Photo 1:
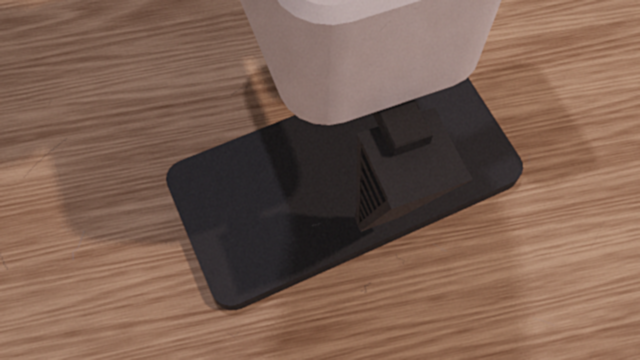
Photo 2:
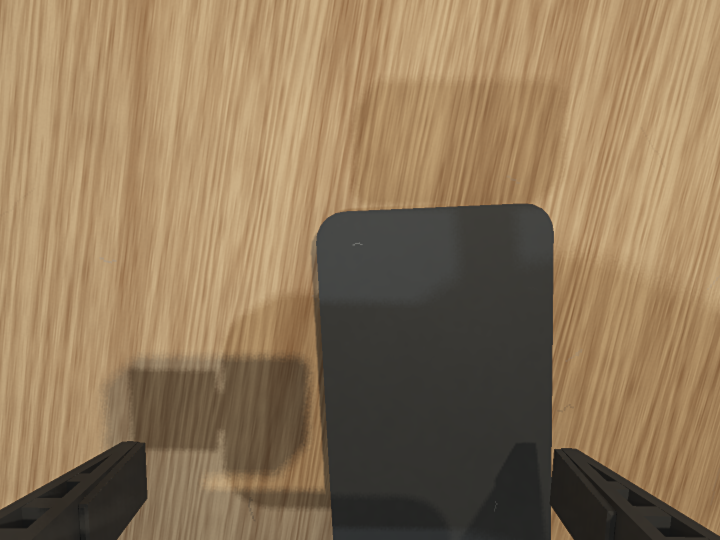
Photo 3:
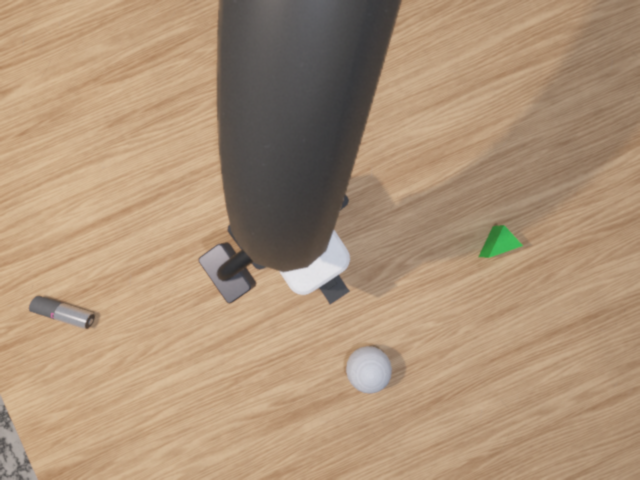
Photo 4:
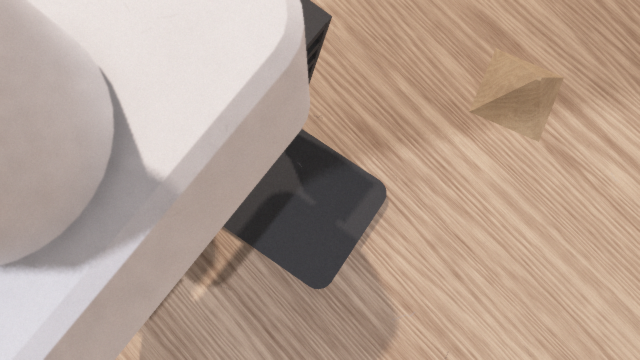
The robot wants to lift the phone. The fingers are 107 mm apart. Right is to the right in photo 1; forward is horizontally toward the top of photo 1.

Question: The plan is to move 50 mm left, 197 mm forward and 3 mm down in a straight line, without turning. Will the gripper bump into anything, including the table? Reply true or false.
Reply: true
